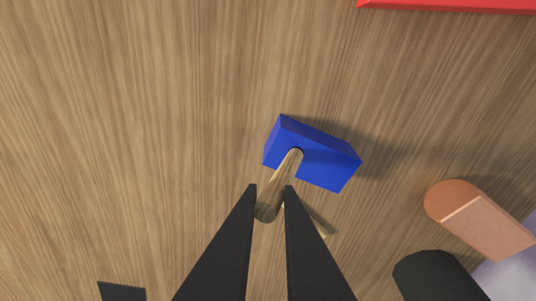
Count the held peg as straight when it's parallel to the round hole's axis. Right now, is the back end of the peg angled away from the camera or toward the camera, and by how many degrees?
Toward the camera, 9 degrees
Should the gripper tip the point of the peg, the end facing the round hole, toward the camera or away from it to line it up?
Toward the camera
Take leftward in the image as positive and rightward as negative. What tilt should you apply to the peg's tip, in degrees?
15°
